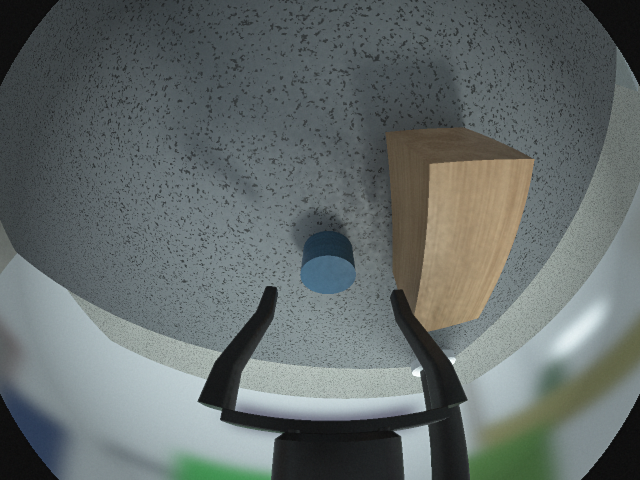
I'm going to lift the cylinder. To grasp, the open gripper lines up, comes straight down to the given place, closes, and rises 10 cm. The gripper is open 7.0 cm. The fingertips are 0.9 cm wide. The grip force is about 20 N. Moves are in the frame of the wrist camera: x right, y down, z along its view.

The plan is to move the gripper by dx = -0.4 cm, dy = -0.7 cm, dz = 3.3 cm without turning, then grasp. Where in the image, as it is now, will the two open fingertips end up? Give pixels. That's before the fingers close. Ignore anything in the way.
(280, 271) and (373, 274)

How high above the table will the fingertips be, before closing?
2.8 cm

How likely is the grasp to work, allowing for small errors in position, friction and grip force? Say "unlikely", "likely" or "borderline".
borderline
